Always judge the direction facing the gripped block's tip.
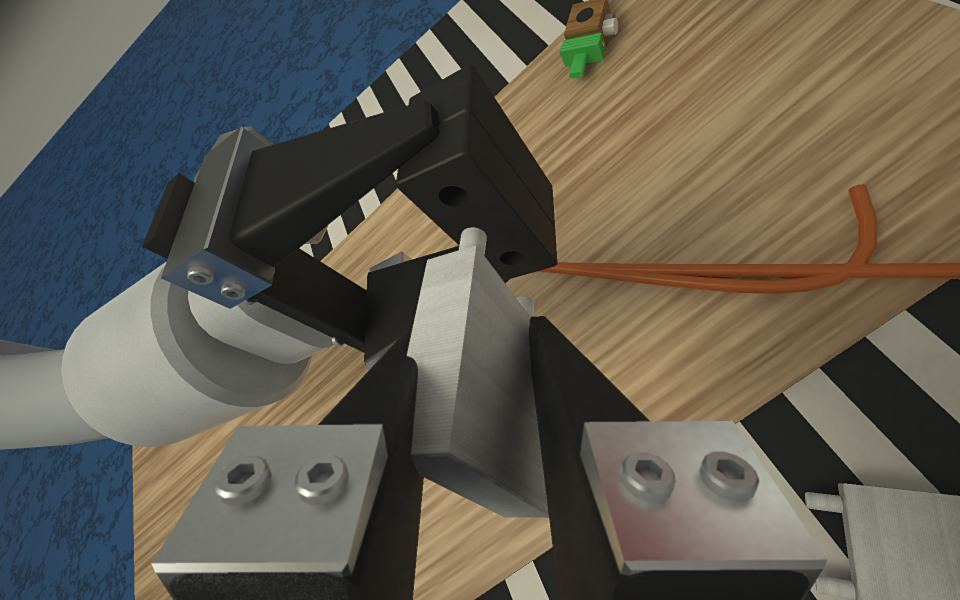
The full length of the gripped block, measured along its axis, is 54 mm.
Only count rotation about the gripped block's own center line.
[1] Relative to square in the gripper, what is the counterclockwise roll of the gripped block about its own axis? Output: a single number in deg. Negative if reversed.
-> -28
